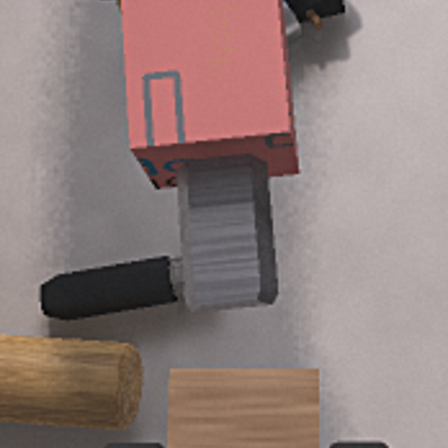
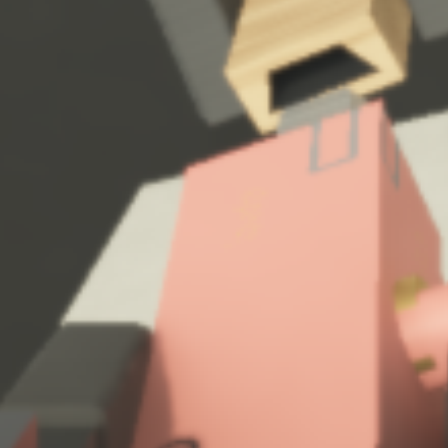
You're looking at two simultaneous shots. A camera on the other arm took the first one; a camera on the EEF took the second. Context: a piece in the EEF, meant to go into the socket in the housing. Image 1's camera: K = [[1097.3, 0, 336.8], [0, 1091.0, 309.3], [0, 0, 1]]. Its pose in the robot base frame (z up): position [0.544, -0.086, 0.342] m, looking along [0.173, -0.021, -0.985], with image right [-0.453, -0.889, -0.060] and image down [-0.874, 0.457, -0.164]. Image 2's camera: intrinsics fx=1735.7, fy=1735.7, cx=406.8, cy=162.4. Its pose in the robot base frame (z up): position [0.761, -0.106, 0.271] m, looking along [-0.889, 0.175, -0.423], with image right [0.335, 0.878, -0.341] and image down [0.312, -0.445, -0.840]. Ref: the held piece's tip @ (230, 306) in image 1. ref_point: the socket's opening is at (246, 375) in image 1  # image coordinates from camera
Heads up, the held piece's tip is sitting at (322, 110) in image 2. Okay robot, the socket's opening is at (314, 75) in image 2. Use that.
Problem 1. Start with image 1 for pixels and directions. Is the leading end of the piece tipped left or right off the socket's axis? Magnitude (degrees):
right, 5.4 degrees
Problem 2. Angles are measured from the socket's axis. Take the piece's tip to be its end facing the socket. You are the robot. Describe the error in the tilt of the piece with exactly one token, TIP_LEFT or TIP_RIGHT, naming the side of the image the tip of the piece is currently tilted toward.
TIP_RIGHT
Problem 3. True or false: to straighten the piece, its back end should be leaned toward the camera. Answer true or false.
false
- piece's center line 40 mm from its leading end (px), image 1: (209, 39)
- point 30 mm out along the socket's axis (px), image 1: (249, 168)
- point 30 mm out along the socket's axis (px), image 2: (285, 219)
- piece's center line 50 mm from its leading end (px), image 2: (303, 365)
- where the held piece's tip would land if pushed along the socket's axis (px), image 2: (330, 67)
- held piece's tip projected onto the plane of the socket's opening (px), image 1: (229, 375)
